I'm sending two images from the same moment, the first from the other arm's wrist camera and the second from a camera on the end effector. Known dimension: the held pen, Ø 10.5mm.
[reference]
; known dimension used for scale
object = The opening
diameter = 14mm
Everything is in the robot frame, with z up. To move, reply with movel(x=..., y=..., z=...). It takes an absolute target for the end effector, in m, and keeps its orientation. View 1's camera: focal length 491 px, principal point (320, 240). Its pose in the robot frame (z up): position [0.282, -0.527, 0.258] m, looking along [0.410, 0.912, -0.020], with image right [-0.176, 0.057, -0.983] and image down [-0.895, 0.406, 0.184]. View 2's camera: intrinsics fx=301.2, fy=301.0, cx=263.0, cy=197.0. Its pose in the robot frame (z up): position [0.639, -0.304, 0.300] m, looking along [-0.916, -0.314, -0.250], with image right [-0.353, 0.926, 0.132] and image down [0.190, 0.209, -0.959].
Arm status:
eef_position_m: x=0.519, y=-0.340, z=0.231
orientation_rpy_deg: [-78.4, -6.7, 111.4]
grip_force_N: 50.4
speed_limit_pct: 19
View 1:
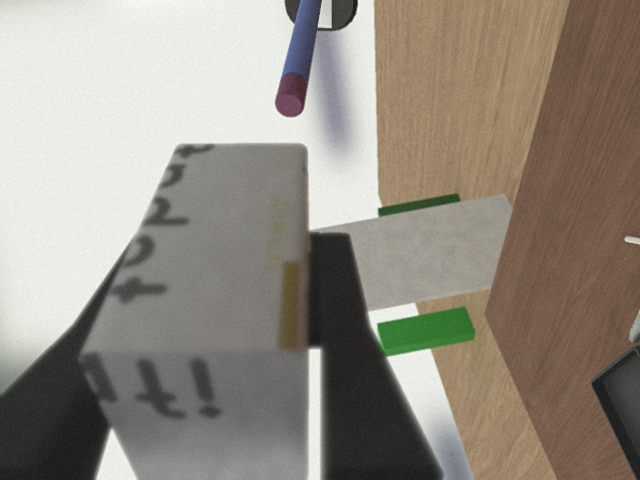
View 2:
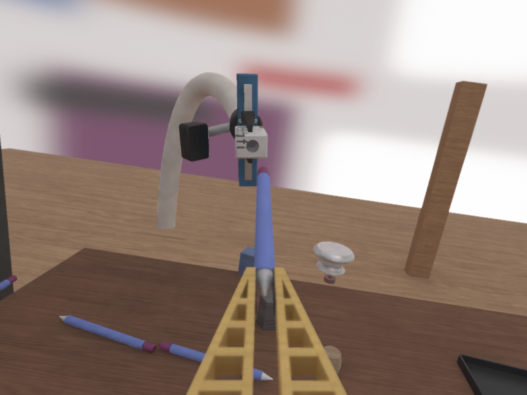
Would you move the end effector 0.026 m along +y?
movel(x=0.519, y=-0.314, z=0.231)

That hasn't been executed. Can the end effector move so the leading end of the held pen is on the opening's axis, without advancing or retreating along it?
movel(x=0.522, y=-0.345, z=0.237)
